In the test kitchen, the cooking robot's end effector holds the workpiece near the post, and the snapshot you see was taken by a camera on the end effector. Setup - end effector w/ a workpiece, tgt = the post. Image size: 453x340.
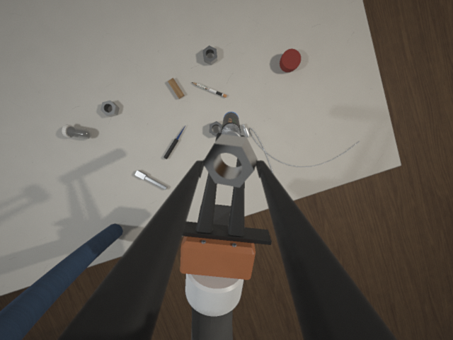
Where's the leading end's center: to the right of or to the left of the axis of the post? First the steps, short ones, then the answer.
Leading end at (233, 155), post at (230, 141)
Gap along the axis ≈ 33.1 mm
Pushed straight on, it lands at (233, 141)
Its miss has a component of 2.2 px to the right
Scale that way ≈ 1.1 px/mm
Offset = 2.2 / 1.1 = 2.0 mm
Final answer: Right

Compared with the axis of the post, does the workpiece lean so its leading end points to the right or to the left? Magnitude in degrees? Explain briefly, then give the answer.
Leading end at (233, 155)
10 mm back along its center line: (230, 161)
If it were straight, that would be at (233, 160)
The difference has a component of 3.5 px to the left
At about 1.4 px/mm, that's 3.5 / 1.4 = 2.5 mm
Its back end leans asin(2.5 / 10) = 14° that way, so its leading end points to the right
Final answer: 14° right

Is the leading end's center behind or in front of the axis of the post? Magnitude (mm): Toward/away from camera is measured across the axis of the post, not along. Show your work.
Leading end at (233, 155), post at (230, 141)
Gap along the axis ≈ 33.1 mm
Pushed straight on, it lands at (233, 141)
Its miss has a component of 0.1 px away from the viewer
Scale that way ≈ 1.05 px/mm
Offset = 0.1 / 1.05 = 0.1 mm
Final answer: 0.1 mm behind

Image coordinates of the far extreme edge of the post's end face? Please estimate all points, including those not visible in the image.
(230, 151)

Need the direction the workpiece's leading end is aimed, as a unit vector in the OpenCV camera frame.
[0.27, -0.50, 0.82]

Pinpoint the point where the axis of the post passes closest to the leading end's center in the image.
(230, 155)
